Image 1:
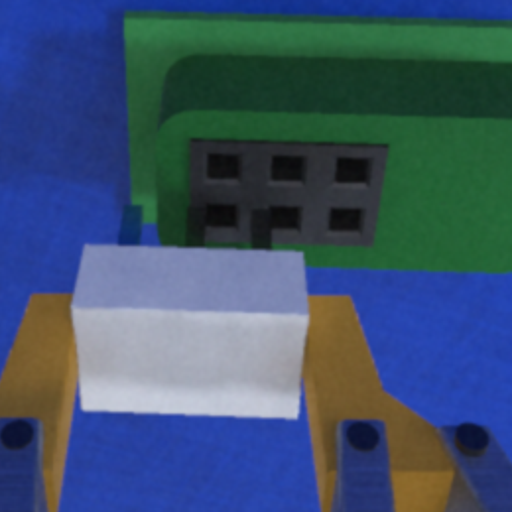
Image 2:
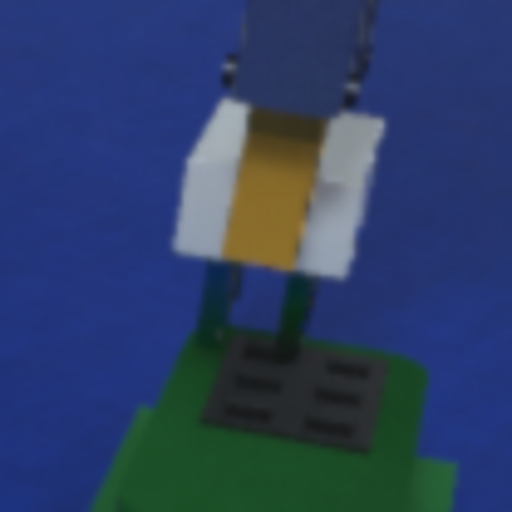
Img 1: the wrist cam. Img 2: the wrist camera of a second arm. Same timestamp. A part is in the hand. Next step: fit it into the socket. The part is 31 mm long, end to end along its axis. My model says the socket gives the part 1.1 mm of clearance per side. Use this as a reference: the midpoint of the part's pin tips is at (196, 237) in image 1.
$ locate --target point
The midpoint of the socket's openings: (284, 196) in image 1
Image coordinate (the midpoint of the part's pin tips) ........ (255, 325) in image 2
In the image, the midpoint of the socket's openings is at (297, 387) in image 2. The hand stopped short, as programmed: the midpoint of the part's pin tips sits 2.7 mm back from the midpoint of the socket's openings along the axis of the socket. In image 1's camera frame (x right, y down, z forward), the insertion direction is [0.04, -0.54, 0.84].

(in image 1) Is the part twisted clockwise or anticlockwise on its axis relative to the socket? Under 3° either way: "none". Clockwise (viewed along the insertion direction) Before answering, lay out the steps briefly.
Across its leading end, its midline runs from (125, 235) to (268, 240)
Matched to the socket, that would run from (125, 235) to (268, 240)
So it's rolled about 0°
Answer: none
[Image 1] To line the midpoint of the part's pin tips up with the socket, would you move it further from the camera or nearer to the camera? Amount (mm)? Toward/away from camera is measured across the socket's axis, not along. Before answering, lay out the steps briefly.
Image 1: leading end at (196, 237), socket at (284, 196)
Image 2: leading end at (255, 325), socket at (297, 387)
Let g be the gap along the axis, d the offset away from image 1's camera, and s the offset to the right in image 1
s ≈ -16.9 mm
In image 1 it looks 6.9 mm out along the axis: 0.63 g + 0.77 d + 0.06 s = 6.9
In image 2 it looks 8.8 mm out along the axis: 0.93 g - 0.38 s = 8.8
Solving: g = 2.6 mm, d = 8.2 mm
Answer: nearer, 8.2 mm
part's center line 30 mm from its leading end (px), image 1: (189, 361)
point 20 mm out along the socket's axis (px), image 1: (290, 270)
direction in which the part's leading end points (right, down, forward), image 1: [0.04, -0.54, 0.84]
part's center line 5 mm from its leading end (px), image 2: (261, 295)
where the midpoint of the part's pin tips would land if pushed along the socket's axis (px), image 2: (252, 340)
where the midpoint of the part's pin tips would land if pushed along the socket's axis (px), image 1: (197, 228)
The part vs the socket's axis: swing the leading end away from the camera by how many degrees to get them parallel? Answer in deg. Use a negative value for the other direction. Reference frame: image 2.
0
